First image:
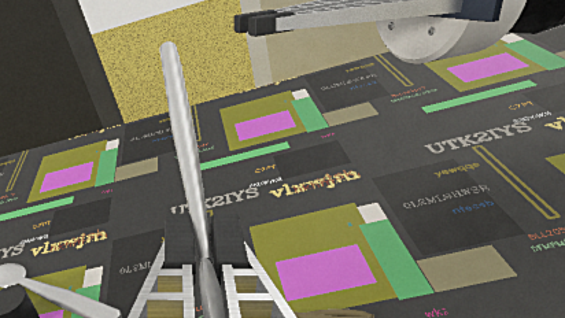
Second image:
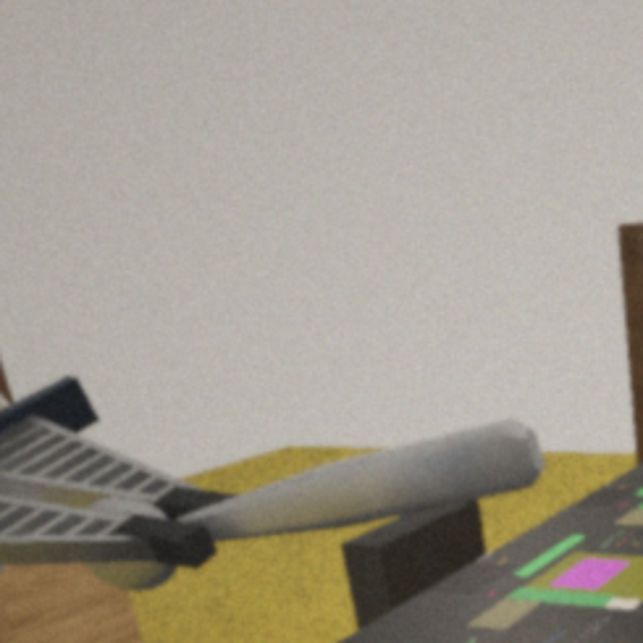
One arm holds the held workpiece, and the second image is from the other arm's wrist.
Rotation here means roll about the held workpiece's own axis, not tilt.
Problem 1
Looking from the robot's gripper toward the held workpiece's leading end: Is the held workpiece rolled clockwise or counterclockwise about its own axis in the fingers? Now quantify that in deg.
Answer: counterclockwise, 16°

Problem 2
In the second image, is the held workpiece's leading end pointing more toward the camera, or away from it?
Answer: toward

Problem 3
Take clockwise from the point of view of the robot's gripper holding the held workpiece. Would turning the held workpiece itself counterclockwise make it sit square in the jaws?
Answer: no
